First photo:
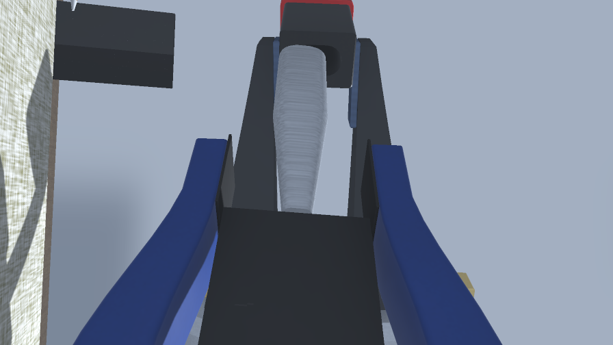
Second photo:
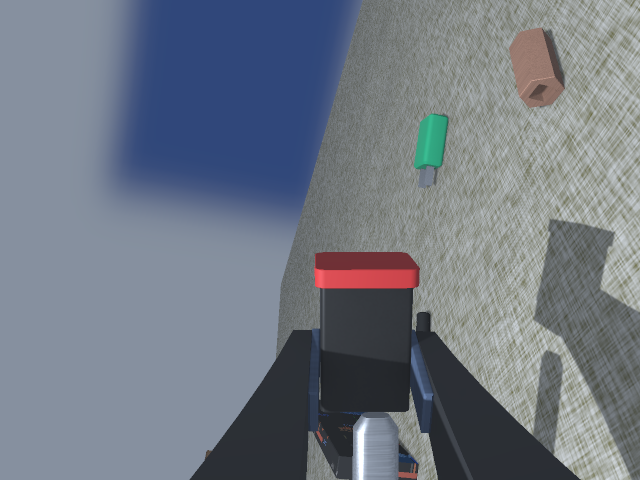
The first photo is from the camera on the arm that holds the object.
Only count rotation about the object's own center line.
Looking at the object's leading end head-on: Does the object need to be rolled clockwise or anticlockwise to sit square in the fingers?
Clockwise
